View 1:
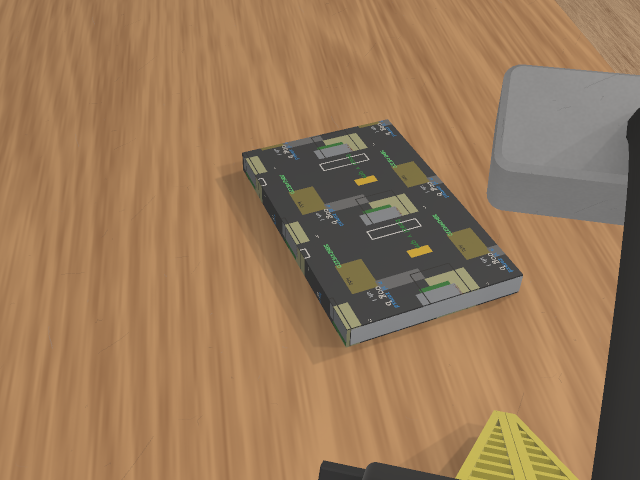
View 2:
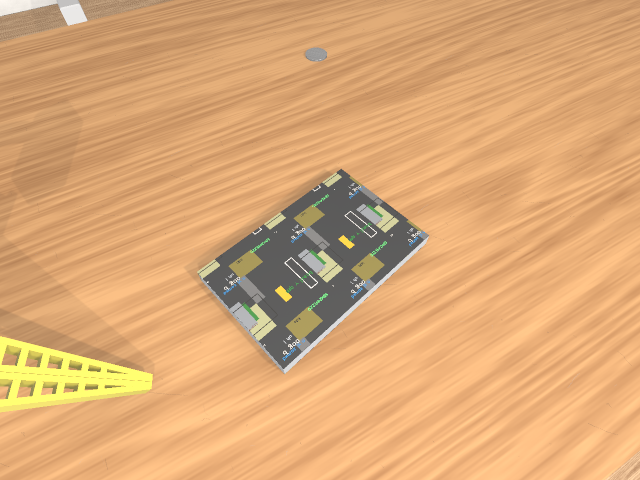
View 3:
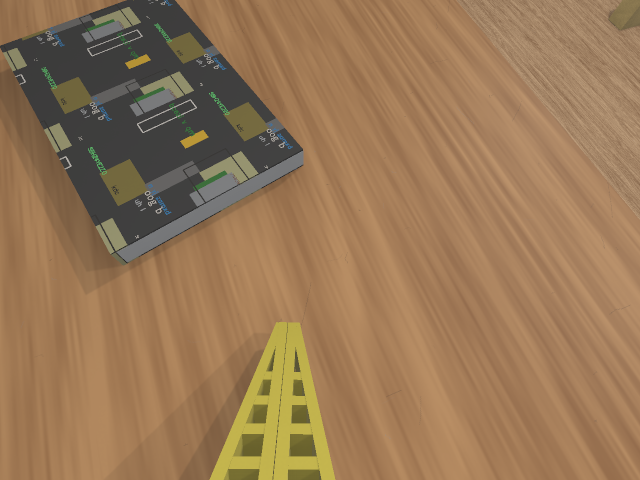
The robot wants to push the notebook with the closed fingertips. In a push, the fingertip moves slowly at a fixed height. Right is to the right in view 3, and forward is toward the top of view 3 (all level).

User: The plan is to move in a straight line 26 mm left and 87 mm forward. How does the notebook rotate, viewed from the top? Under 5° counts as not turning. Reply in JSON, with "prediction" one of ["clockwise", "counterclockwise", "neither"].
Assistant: {"prediction": "counterclockwise"}
